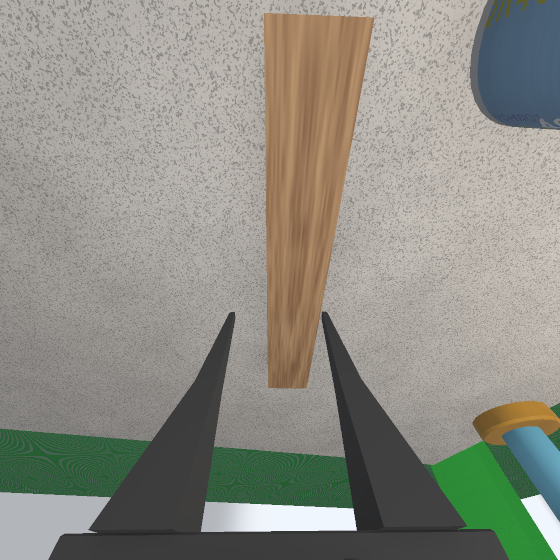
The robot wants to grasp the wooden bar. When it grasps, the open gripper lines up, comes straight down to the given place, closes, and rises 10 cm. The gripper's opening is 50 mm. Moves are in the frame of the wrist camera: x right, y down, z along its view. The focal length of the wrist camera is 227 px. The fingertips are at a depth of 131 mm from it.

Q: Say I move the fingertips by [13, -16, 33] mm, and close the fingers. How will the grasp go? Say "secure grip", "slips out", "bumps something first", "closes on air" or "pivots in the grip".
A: secure grip
